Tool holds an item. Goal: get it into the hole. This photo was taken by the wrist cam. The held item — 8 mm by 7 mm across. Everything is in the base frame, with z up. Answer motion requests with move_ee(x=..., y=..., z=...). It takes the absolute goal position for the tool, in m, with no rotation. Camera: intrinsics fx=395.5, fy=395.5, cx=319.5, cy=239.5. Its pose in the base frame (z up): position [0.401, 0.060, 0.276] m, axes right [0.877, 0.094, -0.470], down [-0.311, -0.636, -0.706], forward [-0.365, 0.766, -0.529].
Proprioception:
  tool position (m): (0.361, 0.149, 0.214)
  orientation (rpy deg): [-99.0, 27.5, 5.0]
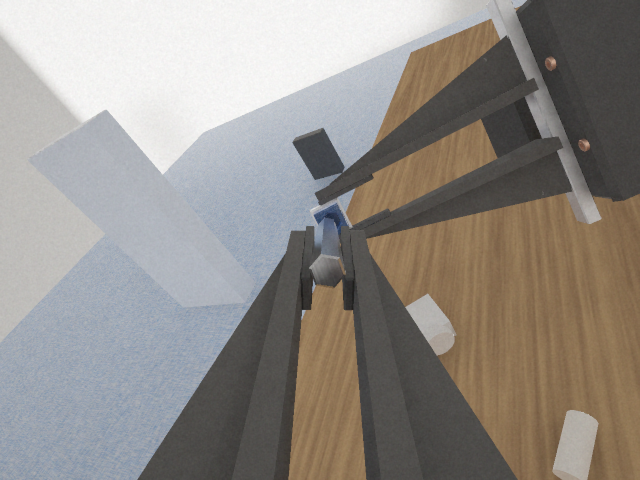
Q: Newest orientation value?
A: [-99.0, 27.5, 5.0]
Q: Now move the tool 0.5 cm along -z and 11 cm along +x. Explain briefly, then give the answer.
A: Now at (0.361, 0.149, 0.214)
Move by (0.110, 0.000, -0.005)
x: 0.361 + 0.110 = 0.471
y: 0.149 + 0.000 = 0.149
z: 0.214 - 0.005 = 0.209
So: move_ee(x=0.471, y=0.149, z=0.209)
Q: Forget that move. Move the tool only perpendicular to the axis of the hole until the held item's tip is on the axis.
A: move_ee(x=0.363, y=0.150, z=0.214)
